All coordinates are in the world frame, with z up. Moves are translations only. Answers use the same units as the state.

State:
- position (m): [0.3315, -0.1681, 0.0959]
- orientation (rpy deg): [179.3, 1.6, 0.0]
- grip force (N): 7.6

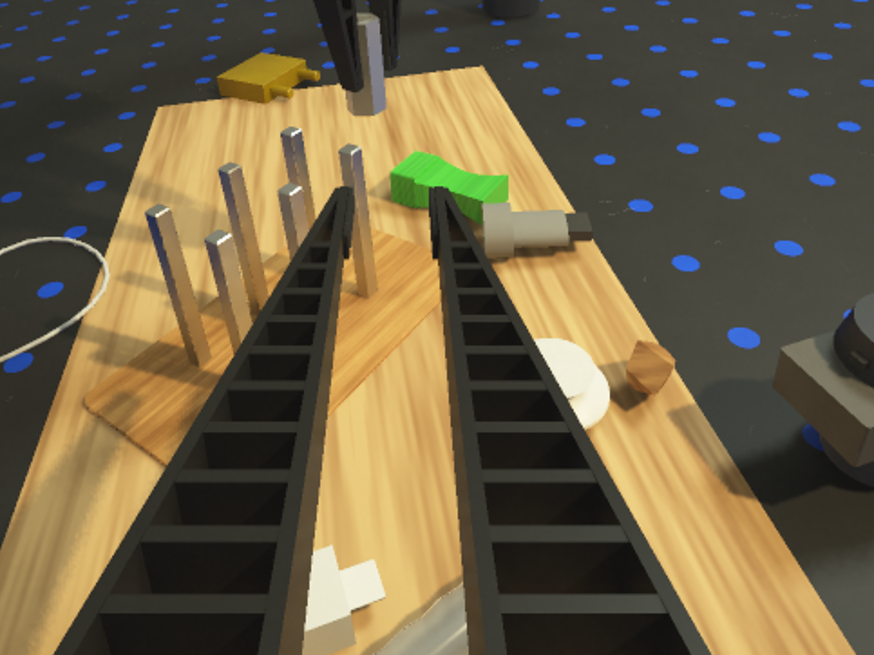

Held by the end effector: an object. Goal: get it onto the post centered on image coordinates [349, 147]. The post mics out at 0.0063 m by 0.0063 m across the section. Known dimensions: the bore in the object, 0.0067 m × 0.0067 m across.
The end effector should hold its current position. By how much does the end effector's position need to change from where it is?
[0.0000, 0.0000, 0.0000]

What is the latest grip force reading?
7.6 N
